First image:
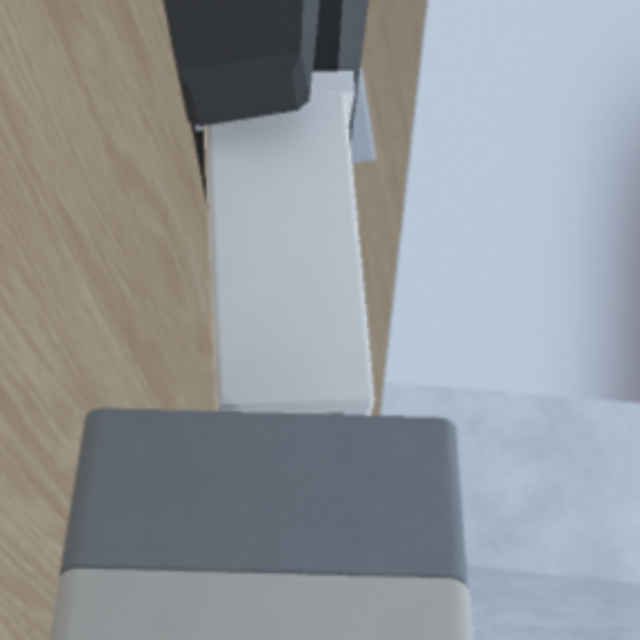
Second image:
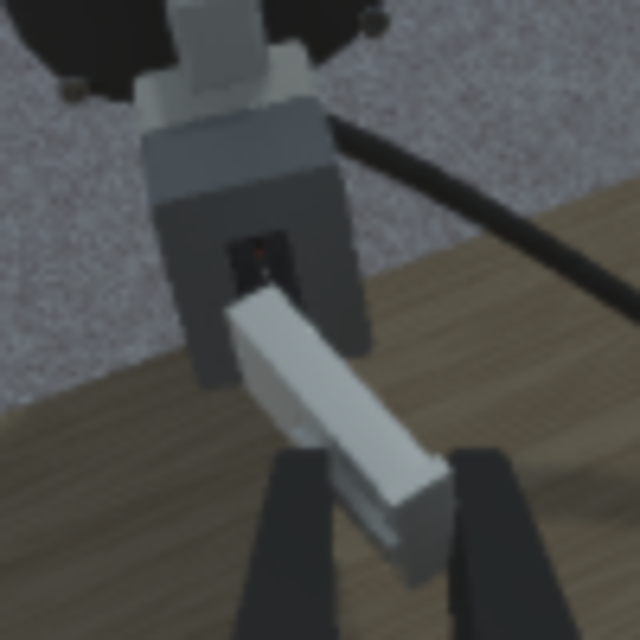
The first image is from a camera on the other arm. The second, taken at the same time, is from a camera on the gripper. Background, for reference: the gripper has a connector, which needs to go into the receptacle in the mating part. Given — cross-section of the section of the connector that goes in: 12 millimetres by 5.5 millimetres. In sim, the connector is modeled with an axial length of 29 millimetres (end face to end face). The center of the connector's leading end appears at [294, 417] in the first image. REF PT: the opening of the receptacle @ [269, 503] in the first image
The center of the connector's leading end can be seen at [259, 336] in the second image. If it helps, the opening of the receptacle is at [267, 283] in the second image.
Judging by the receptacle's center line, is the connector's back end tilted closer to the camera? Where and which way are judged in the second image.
no

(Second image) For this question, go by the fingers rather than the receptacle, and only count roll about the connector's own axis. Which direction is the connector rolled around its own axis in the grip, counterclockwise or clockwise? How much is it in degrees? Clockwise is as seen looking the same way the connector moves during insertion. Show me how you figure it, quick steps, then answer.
Across its tip, its midline runs from [234, 350] to [283, 322]
Square in the fingers, that would run from [234, 346] to [283, 327]
So it's rolled about 12° counterclockwise
Answer: counterclockwise, 12°

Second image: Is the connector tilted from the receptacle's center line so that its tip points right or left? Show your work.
Tip at [259, 336]
20 mm back along its center line: [371, 467]
If it were straight, that would be at [289, 484]
The difference has a component of 84.9 px right
At about 11.31 px/mm, that's 84.9 / 11.31 = 7.5 mm
Its back end leans asin(7.5 / 20) = 22° that way, so its tip points left
Answer: left

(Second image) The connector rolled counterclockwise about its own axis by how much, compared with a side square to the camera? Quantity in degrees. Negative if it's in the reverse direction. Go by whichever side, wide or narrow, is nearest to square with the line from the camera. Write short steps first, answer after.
Across its tip, its midline runs from [234, 350] to [283, 322]
Square to the camera, that would run from [237, 355] to [280, 318]
So it's rolled about 17° clockwise
Answer: -17

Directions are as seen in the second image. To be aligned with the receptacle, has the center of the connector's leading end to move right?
yes

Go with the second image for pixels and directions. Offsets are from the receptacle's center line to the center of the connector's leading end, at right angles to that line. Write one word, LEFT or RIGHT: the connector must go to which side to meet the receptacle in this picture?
RIGHT

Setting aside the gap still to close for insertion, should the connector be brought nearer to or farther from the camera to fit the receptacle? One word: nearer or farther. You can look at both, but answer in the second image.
farther

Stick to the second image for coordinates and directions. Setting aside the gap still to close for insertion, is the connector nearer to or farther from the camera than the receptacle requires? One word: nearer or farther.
nearer
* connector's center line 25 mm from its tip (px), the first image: [275, 132]
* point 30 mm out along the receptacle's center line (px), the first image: [281, 219]
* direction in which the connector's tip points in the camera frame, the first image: [0.07, 0.83, -0.55]
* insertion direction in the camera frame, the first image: [-0.02, 0.56, -0.83]
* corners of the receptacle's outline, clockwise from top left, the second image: [225, 242], [286, 228], [306, 322], [248, 335]
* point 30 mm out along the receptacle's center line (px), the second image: [313, 495]
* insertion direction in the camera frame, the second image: [-0.13, -0.61, 0.78]
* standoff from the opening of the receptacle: 9.6 mm
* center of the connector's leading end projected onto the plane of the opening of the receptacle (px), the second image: [246, 275]
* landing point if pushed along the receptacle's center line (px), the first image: [291, 520]

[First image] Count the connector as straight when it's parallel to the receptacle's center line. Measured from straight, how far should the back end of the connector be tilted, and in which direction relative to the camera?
22°, away from the camera

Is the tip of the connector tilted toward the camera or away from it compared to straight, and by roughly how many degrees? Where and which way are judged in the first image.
Away from the camera, 22°
